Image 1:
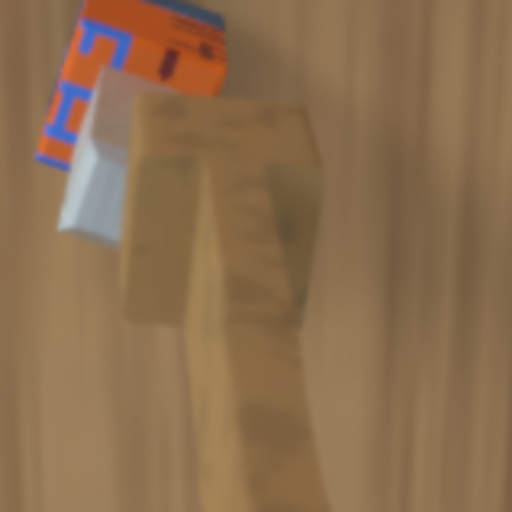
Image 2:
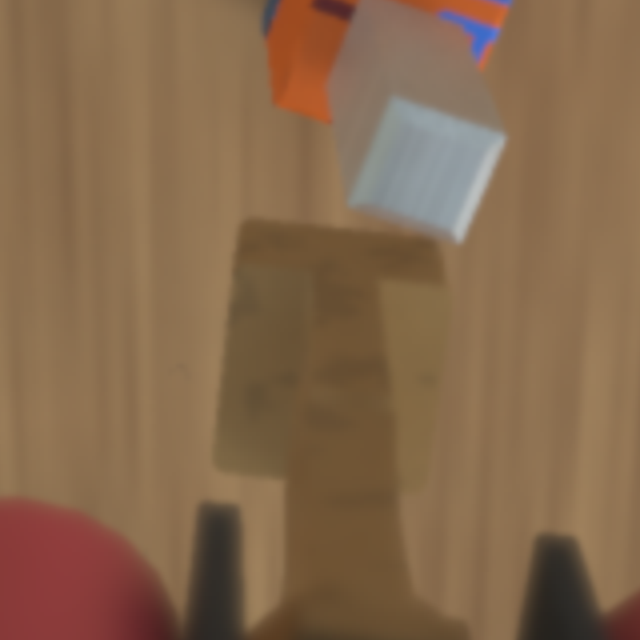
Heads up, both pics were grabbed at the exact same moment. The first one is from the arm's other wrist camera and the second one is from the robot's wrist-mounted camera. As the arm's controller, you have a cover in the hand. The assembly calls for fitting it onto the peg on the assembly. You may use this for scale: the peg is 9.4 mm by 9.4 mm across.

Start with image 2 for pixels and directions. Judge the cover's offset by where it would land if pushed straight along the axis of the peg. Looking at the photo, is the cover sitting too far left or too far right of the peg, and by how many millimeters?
Too far left, 9.3 mm

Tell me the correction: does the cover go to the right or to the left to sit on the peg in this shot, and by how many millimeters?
To the right, 9.3 millimeters

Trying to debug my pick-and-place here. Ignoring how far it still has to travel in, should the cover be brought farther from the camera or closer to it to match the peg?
Closer

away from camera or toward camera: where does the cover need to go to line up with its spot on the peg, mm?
toward camera, 4.4 mm

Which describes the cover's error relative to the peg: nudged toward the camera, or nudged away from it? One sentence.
It's nudged away from the camera.

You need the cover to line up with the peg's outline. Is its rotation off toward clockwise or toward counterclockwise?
It's off toward counterclockwise.

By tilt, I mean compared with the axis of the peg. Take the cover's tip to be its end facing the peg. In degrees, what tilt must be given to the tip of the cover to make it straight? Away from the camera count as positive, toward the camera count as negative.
-8°
